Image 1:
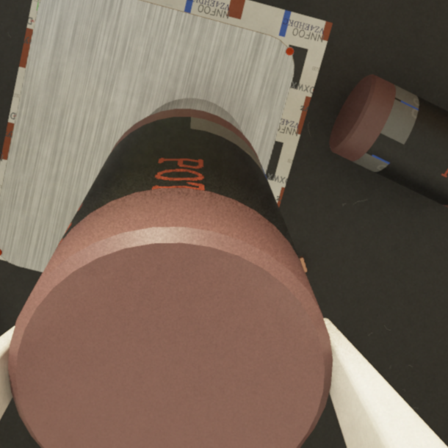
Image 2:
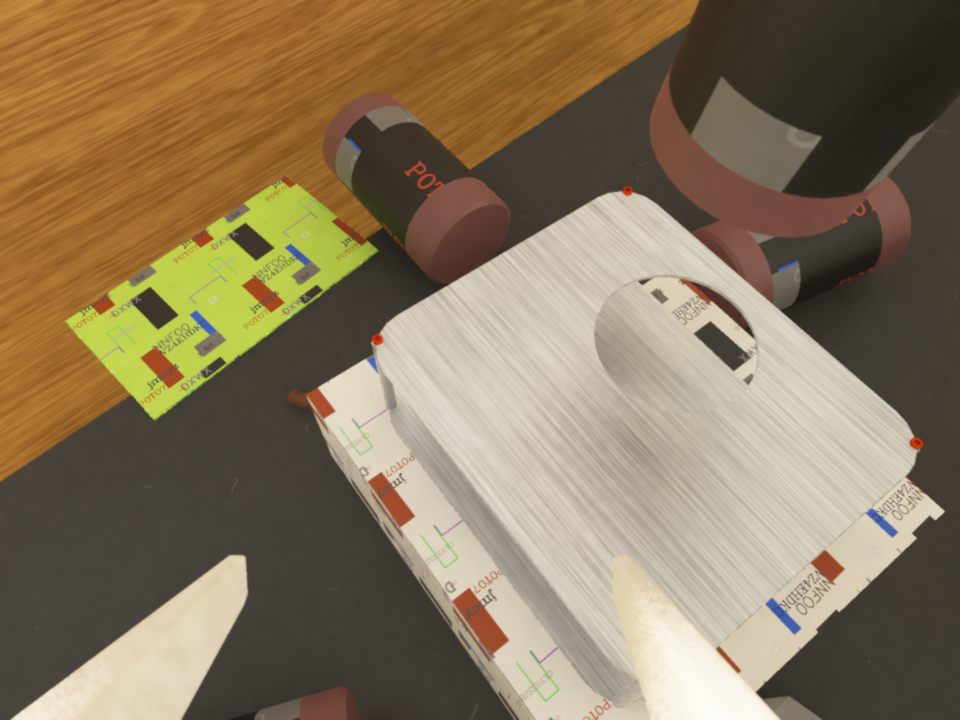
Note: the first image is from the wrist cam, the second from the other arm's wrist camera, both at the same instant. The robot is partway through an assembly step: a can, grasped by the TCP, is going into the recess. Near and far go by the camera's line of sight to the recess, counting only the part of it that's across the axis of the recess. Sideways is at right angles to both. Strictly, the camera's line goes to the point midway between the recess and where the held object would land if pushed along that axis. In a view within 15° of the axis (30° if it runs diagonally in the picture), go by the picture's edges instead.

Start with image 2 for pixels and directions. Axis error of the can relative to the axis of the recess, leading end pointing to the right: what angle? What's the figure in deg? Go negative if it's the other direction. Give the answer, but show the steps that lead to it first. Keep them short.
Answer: Leading end at (754, 152)
30 mm back along its center line: (813, 60)
If it were straight, that would be at (796, 55)
The difference has a component of 17.4 px to the right
At about 4.45 px/mm, that's 17.4 / 4.45 = 3.9 mm
Its rear end leans asin(3.9 / 30) = 7° that way, so its leading end points to the left
So: -7
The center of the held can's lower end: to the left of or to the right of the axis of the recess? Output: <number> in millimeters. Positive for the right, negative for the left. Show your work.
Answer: Leading end at (754, 152), recess at (675, 340)
Gap along the axis ≈ 90.5 mm
Pushed straight in, it lands at (674, 335)
Its miss has a component of 2.8 px to the left
Scale that way ≈ 2.75 px/mm
Offset = 2.8 / 2.75 = 1.0 mm
So: -1.0
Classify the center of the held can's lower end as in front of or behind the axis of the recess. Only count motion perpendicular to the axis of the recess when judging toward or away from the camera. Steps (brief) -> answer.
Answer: Leading end at (754, 152), recess at (675, 340)
Gap along the axis ≈ 90.5 mm
Pushed straight in, it lands at (674, 335)
Its miss has a component of 3.8 px away from the viewer
Scale that way ≈ 2.19 px/mm
Offset = 3.8 / 2.19 = 1.7 mm
So: behind
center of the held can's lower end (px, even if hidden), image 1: (184, 185)
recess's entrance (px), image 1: (190, 155)
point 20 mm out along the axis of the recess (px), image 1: (188, 160)
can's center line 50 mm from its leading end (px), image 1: (180, 241)
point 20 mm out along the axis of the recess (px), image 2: (689, 309)
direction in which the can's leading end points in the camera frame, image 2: [-0.13, 0.46, 0.88]
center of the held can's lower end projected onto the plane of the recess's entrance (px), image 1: (193, 152)
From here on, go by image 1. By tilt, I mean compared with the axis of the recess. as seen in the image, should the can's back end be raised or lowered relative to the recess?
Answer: it should be raised.
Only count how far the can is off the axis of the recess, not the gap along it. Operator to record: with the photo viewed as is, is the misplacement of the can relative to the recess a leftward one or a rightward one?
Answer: Rightward
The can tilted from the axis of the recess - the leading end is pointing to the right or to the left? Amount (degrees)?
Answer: left, 2 deg
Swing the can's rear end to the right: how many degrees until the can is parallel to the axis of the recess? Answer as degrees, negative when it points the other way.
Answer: -2
